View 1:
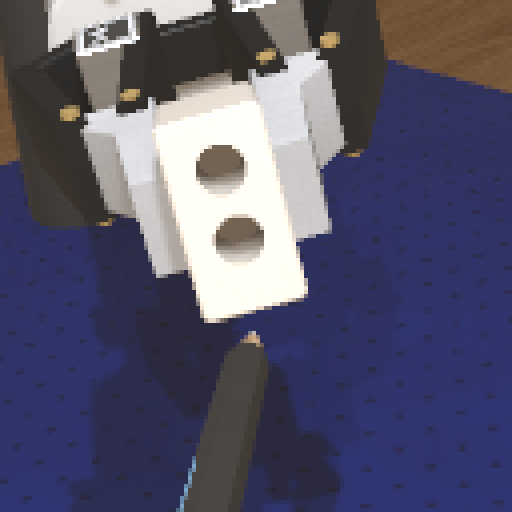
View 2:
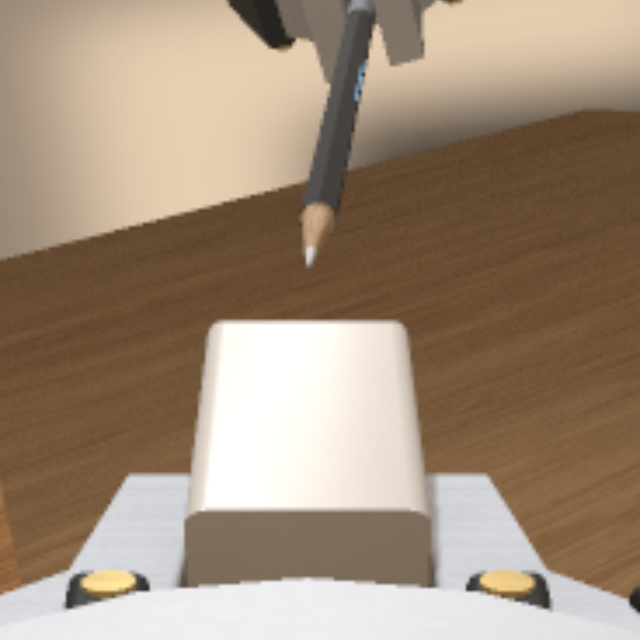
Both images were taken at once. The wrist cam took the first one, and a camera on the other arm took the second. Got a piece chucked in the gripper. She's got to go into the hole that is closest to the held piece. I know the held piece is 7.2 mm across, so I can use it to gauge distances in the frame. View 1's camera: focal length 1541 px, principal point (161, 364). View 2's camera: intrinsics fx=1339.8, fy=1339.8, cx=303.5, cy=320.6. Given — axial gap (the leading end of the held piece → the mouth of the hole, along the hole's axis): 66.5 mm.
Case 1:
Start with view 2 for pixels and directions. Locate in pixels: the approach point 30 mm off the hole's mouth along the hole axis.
(305, 375)
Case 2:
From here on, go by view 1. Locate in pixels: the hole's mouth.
(239, 239)
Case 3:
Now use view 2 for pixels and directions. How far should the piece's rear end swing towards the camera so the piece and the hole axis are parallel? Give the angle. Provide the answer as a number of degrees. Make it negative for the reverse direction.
-2
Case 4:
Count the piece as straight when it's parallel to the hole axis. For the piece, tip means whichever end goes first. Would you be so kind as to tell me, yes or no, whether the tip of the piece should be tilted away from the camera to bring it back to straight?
No
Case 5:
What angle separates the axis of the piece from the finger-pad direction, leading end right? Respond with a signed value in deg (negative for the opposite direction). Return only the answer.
-7
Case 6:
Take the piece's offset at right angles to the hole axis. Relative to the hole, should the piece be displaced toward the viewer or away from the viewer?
Toward the viewer
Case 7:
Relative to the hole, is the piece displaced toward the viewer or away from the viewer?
Away from the viewer
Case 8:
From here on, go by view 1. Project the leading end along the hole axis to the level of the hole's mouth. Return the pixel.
(239, 246)
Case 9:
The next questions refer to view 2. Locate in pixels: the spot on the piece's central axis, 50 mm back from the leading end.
(335, 139)
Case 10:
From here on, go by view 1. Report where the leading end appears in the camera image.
(254, 333)
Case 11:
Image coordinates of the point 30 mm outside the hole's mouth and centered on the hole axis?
(245, 273)
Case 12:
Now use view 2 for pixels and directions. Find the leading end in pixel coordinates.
(308, 265)
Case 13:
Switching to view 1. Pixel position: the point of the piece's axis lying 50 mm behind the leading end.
(230, 428)
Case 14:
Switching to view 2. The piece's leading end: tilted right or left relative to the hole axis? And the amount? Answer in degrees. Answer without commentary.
Left, 6 deg
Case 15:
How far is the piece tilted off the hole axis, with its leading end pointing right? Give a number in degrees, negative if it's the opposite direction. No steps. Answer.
-6
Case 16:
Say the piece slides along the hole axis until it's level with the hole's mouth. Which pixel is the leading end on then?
(308, 514)
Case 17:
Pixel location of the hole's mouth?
(305, 505)
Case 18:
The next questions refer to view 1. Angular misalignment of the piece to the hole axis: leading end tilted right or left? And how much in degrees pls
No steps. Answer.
Right, 7 deg
